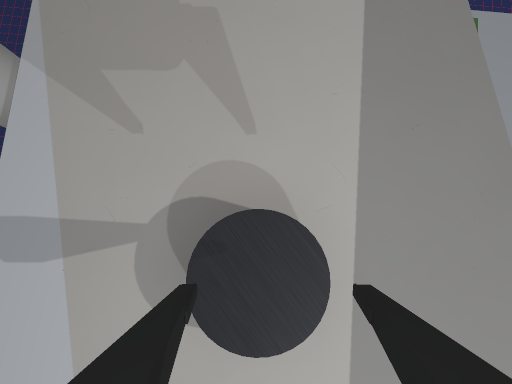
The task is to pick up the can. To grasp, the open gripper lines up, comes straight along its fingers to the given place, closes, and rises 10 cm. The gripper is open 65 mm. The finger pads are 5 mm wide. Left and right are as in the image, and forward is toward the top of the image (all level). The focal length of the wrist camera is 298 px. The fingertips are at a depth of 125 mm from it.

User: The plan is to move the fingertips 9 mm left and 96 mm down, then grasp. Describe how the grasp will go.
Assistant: A finger hits the can on the way in.

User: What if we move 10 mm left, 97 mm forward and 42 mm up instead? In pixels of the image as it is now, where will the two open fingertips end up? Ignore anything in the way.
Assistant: (150, 2) and (351, 4)

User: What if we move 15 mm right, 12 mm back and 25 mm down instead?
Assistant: (235, 303) and (365, 303)

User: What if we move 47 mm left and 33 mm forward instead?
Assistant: (89, 209) and (241, 209)

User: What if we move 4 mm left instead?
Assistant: (187, 288) and (342, 288)
